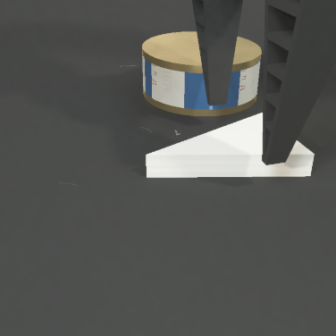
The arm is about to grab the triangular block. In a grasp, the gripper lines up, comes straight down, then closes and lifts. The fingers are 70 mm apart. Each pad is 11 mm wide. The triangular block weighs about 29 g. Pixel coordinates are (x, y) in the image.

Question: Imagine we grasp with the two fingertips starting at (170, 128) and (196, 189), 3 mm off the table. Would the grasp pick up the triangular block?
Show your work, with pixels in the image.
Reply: Way in: clear.
The fingers overlap it by 11 mm from their tips.
Width at the pads: 18 mm
Once gripped, the pads press on it about 20° from head-on.
Weight: about 29 g
Center of mass: (241, 149), 33 mm horizontally from the middle of where it's gripped
The pads can hold that.
Answer: Yes.
